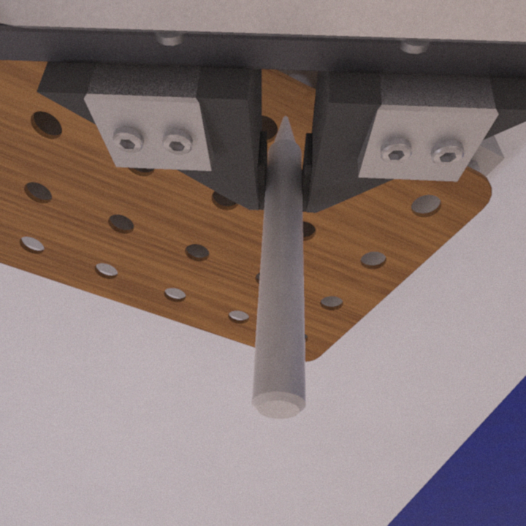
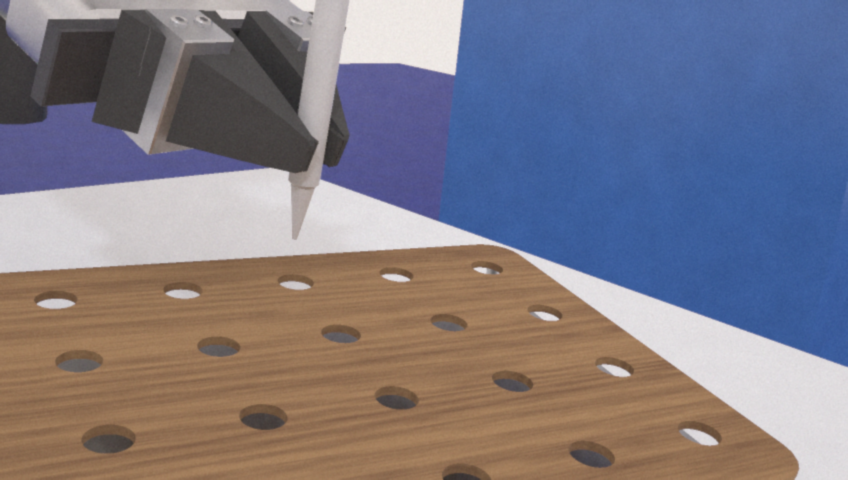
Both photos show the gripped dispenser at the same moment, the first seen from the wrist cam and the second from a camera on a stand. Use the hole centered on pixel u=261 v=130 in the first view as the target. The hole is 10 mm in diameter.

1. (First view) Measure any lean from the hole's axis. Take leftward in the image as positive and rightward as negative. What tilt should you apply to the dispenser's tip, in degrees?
-3°

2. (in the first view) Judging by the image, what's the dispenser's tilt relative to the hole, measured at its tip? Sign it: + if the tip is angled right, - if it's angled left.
-3°

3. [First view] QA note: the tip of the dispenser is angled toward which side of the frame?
Left

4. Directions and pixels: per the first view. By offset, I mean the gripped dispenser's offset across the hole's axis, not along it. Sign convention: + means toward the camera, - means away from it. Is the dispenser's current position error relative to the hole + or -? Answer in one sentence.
The error is +.

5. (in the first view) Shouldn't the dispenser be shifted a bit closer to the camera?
No

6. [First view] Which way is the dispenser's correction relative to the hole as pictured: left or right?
Left

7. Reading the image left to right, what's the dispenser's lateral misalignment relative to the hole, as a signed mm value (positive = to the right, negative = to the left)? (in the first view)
+6.4 mm
